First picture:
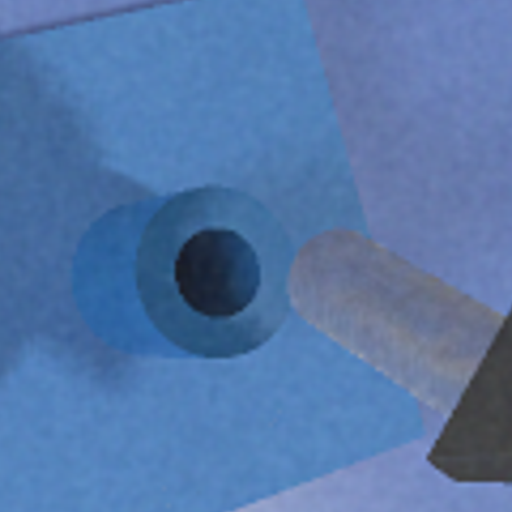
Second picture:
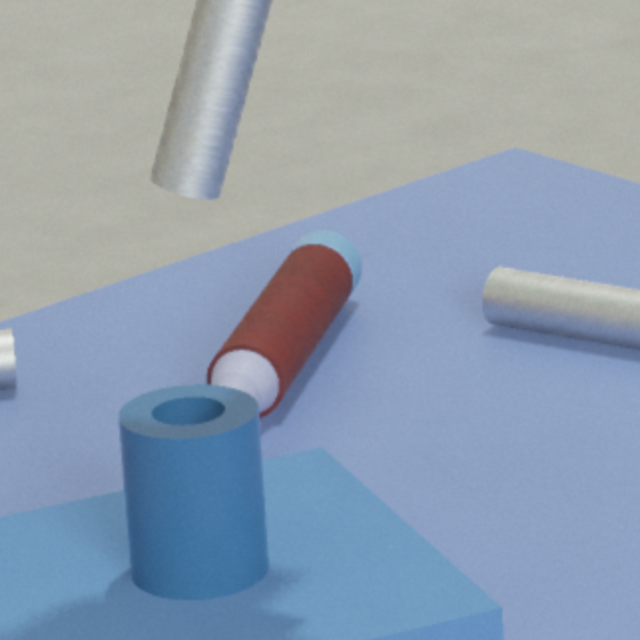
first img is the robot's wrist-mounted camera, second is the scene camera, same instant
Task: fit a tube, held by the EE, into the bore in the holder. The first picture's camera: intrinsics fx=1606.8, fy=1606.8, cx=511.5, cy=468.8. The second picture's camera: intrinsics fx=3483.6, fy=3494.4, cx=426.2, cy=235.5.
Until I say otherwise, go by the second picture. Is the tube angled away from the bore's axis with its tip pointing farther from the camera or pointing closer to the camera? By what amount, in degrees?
closer, 4.1 degrees
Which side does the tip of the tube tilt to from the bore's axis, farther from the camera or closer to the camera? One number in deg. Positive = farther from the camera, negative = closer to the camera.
-4.1
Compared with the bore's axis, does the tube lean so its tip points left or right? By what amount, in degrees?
left, 18.4 degrees
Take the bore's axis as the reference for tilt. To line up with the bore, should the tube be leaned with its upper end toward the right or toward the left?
Its upper end should be leaned toward the left.
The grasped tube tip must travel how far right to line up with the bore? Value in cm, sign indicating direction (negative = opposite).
-0.23
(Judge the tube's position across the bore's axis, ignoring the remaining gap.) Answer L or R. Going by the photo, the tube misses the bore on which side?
R
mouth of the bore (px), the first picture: (218, 272)
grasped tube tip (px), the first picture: (334, 278)
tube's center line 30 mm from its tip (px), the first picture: (460, 357)
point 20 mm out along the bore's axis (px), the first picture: (272, 267)
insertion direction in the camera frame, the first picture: [-0.52, -0.07, 0.85]
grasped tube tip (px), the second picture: (184, 186)
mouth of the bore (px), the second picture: (188, 411)
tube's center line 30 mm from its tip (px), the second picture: (228, 23)
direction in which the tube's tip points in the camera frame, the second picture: [-0.27, 0.94, 0.23]
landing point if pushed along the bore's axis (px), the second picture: (201, 412)
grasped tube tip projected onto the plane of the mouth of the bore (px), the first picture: (209, 287)
